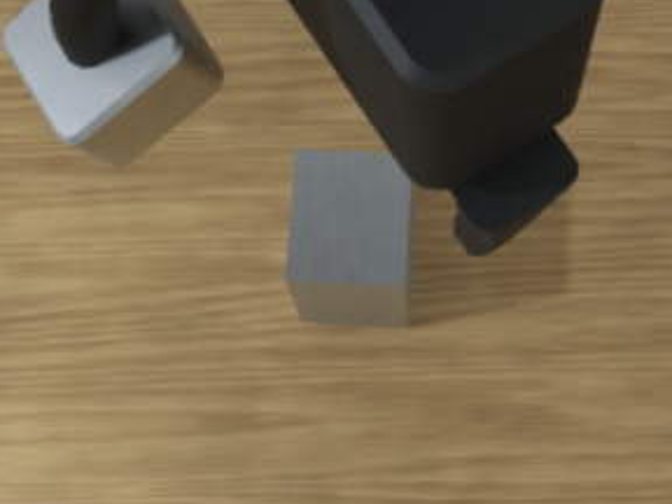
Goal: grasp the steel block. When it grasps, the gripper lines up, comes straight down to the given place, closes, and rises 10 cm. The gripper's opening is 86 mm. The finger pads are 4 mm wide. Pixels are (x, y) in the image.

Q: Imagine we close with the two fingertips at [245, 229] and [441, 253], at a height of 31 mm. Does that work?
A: Yes
